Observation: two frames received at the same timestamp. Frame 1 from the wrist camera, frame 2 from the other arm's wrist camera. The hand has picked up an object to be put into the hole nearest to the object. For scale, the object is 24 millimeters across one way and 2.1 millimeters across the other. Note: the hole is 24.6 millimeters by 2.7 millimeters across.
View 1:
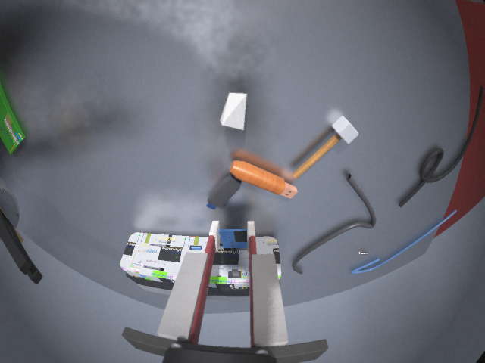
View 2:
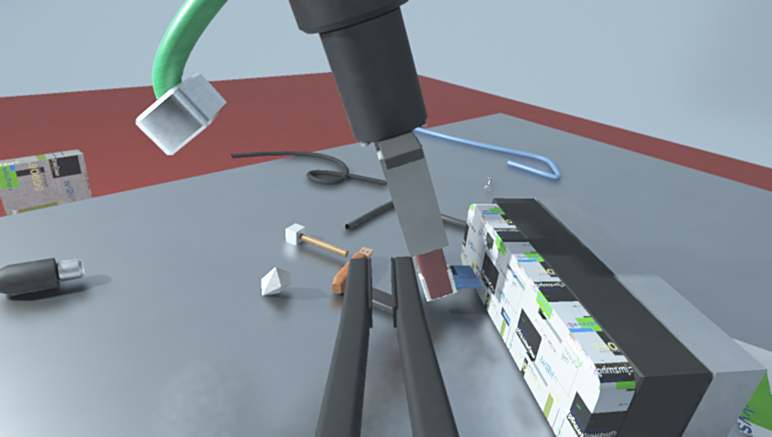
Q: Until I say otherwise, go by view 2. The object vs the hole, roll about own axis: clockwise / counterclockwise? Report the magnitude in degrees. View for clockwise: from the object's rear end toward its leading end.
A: 0 degrees
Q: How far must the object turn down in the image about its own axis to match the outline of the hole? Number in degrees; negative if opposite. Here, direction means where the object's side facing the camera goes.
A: 0
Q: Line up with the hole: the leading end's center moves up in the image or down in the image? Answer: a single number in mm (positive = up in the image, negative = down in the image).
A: 0
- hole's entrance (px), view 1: [235, 248]
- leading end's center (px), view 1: [235, 247]
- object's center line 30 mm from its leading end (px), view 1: [232, 231]
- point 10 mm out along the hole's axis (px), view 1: [235, 244]
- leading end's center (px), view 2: [476, 276]
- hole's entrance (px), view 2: [481, 276]
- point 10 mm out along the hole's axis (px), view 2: [467, 277]
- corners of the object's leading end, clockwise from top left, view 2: [470, 265], [482, 285], [481, 288], [470, 267]
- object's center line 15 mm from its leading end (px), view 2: [454, 276]
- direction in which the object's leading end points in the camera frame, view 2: [0.98, 0.01, 0.19]
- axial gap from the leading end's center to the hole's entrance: 4 mm
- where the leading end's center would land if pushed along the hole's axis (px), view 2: [482, 276]
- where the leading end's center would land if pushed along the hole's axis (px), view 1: [235, 249]
